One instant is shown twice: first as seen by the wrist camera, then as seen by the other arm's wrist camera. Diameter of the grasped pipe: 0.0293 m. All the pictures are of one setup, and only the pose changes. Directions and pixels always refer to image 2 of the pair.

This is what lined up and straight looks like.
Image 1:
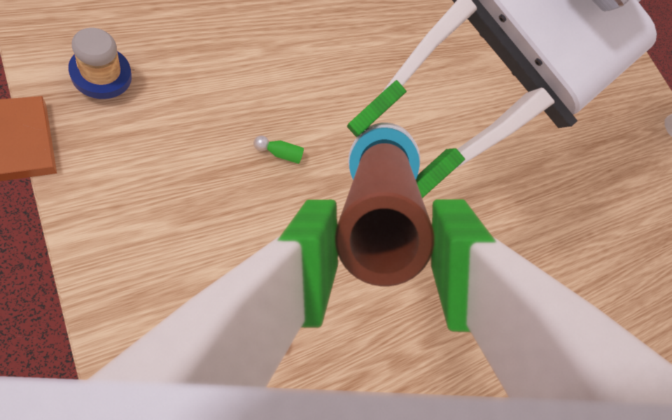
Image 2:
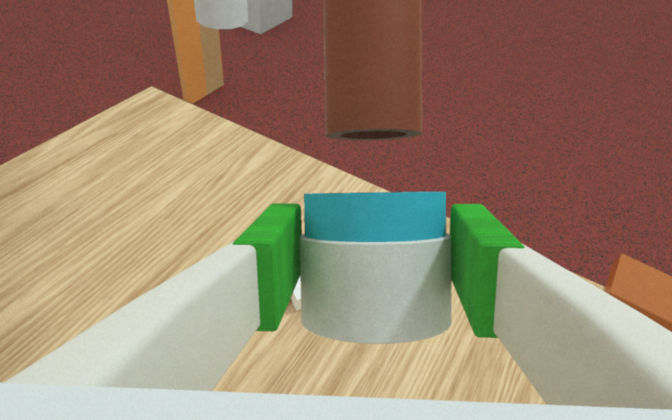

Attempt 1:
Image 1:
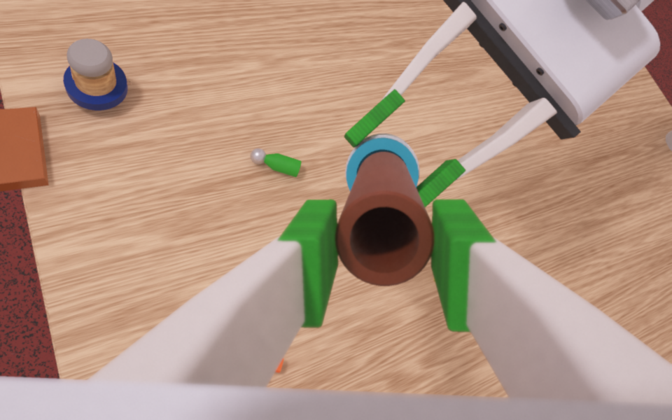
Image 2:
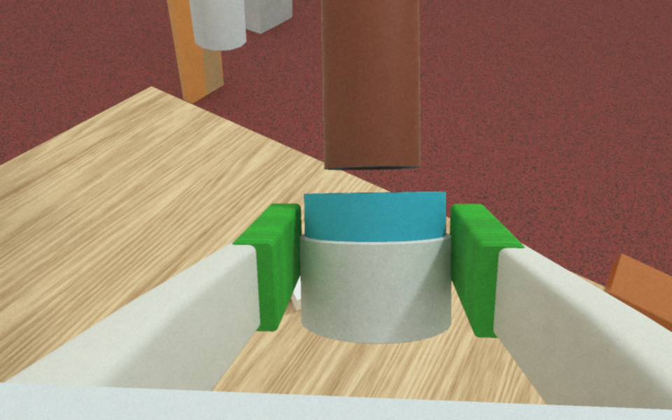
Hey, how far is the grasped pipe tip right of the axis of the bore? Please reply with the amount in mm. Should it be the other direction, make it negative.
-0.5
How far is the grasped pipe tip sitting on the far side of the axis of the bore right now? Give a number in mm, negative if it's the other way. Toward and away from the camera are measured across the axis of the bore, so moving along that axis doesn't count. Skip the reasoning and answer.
-0.4
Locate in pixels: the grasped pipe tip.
(371, 168)
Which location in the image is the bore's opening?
(373, 192)
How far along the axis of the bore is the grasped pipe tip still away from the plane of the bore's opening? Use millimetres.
7.4 mm

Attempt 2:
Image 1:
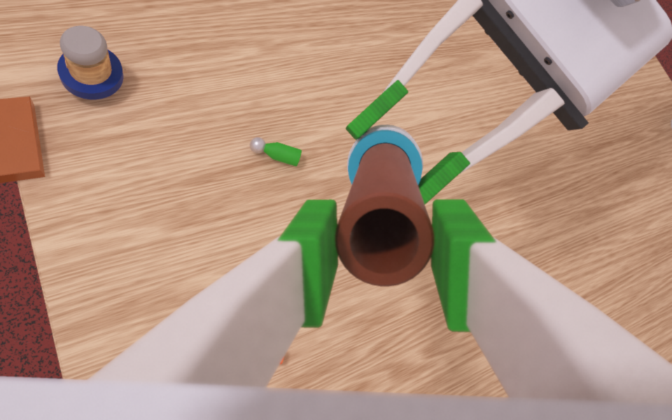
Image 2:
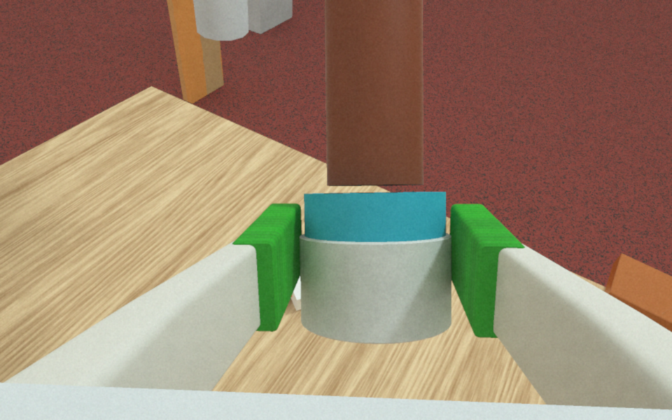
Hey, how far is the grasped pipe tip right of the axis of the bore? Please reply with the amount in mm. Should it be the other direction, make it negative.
0.3
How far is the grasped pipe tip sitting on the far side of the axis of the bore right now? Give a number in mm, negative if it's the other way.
-0.2
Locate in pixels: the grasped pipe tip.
(374, 185)
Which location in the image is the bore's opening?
(373, 192)
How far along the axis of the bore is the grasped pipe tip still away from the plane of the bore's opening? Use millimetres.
2.2 mm

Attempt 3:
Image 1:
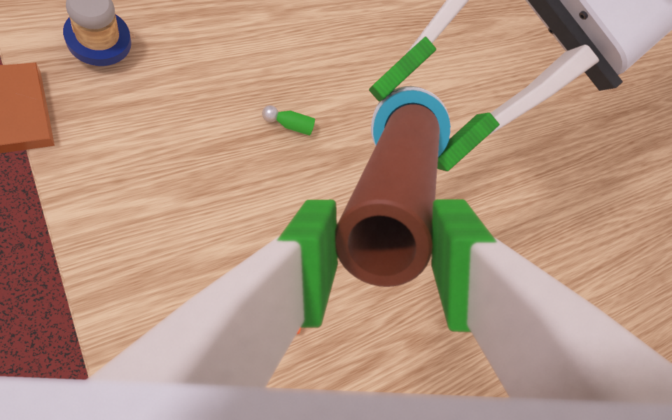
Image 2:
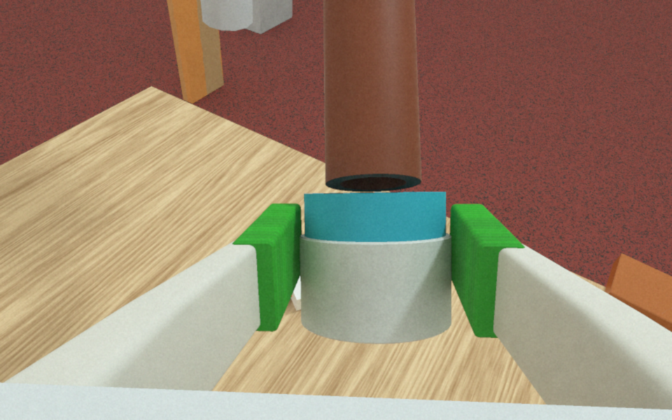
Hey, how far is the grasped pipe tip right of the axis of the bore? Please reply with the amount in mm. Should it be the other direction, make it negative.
-0.2
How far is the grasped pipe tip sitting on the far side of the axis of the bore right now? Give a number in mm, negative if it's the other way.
-0.4
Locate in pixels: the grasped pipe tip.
(373, 183)
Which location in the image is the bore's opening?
(373, 192)
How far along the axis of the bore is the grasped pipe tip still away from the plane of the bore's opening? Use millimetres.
2.7 mm

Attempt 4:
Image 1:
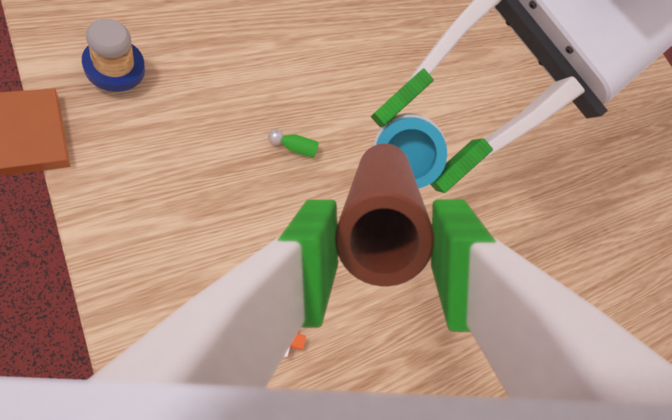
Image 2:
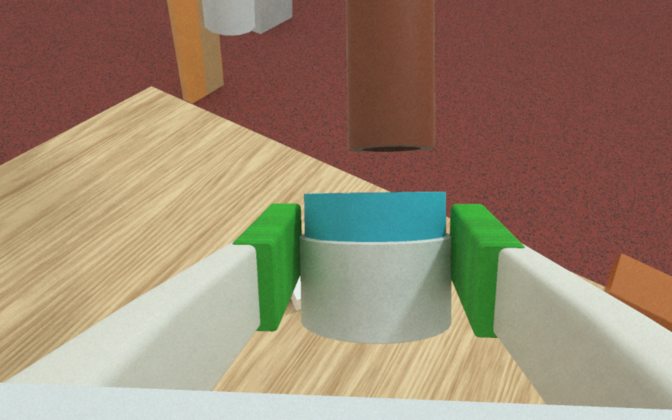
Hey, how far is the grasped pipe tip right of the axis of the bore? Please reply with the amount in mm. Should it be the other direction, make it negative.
5.6
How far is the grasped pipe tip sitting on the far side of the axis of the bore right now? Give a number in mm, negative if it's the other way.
16.1
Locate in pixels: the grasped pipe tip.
(390, 149)
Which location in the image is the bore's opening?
(373, 192)
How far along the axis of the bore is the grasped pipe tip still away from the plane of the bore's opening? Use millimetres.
14.6 mm

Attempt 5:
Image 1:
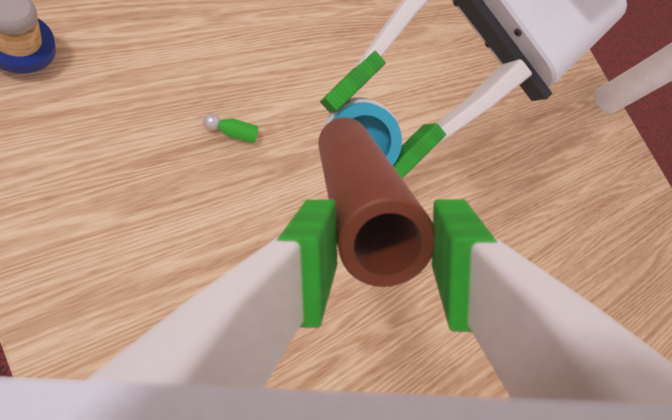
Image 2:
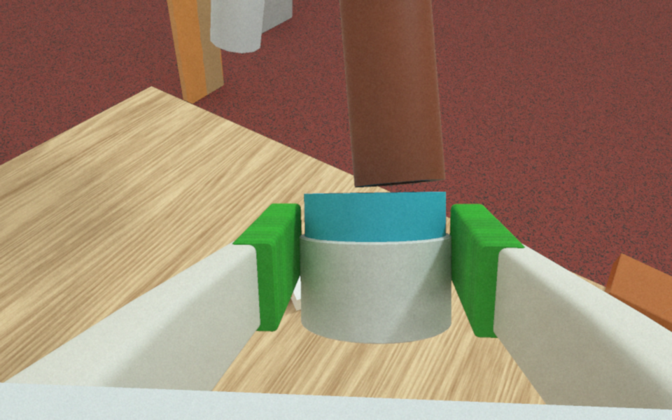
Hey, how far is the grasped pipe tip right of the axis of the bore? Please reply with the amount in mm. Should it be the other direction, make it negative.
8.0
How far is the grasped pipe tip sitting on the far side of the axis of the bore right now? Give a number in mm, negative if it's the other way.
9.3
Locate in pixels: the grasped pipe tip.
(399, 183)
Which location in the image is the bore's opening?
(373, 192)
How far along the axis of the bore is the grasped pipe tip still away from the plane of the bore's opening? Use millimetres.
2.8 mm
